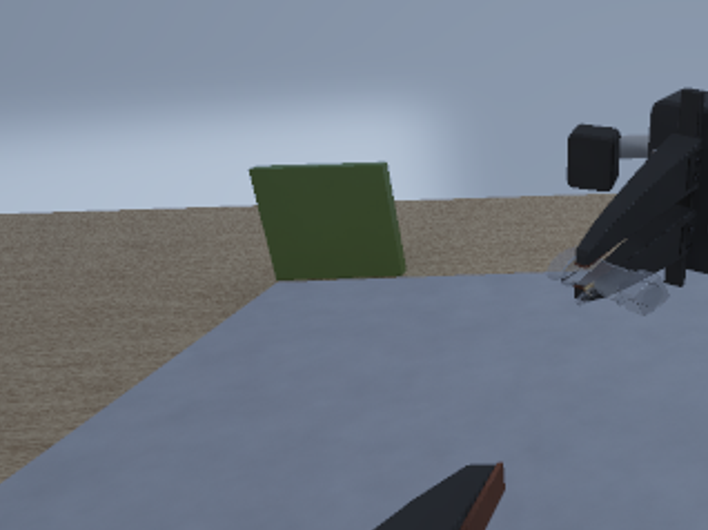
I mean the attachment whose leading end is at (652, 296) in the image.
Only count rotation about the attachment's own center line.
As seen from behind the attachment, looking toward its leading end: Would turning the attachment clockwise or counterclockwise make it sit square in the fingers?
Counterclockwise
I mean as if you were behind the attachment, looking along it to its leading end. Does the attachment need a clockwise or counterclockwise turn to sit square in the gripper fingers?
Counterclockwise
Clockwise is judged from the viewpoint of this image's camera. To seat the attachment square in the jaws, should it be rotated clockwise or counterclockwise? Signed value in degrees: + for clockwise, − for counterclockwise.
+24
